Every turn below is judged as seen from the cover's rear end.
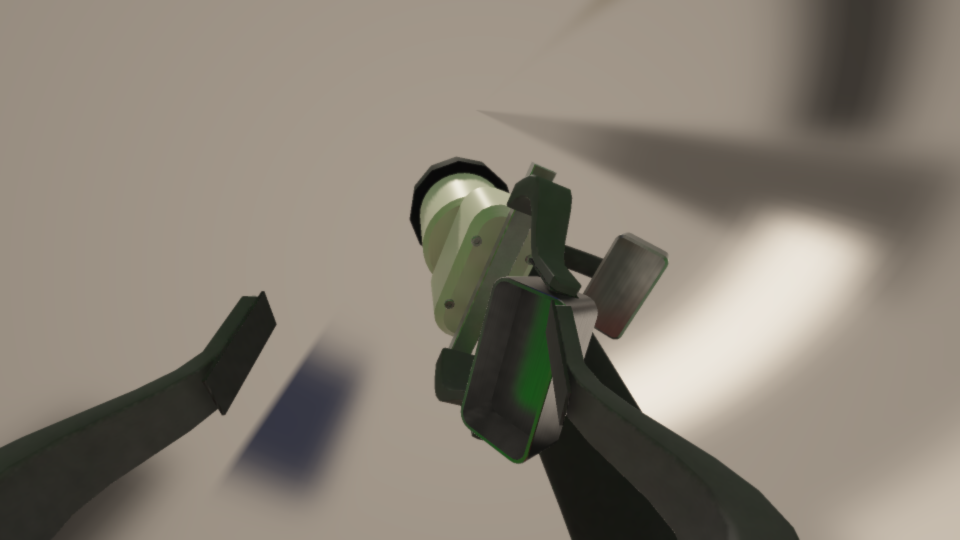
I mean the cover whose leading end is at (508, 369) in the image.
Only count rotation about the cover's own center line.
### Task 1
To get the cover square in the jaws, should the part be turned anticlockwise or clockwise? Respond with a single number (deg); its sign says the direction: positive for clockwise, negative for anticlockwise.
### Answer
-12
